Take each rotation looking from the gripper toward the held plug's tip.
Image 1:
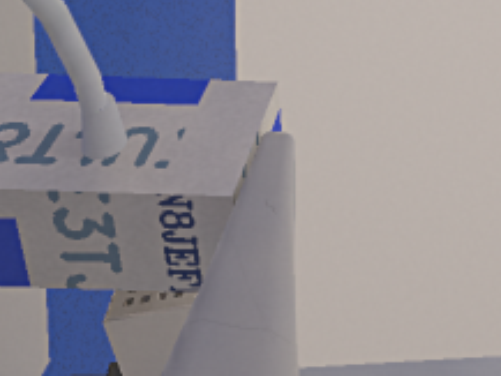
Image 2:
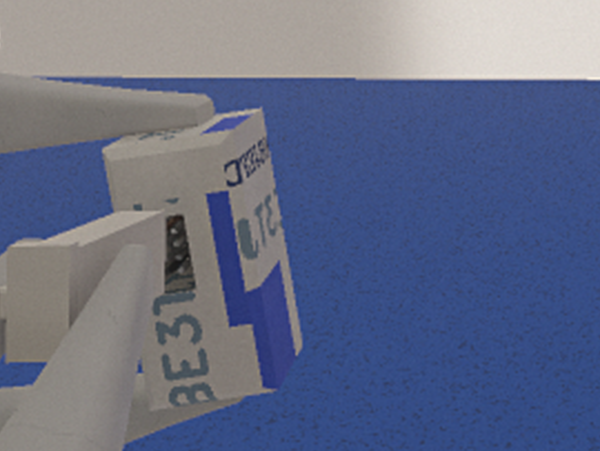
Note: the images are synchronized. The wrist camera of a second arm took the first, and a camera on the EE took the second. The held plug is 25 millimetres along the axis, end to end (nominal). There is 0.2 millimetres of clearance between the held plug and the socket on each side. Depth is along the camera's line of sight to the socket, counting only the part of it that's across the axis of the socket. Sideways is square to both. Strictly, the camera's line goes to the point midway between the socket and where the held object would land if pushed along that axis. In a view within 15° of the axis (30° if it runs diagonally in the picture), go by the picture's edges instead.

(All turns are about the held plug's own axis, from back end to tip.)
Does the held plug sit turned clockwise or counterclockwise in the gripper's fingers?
counterclockwise
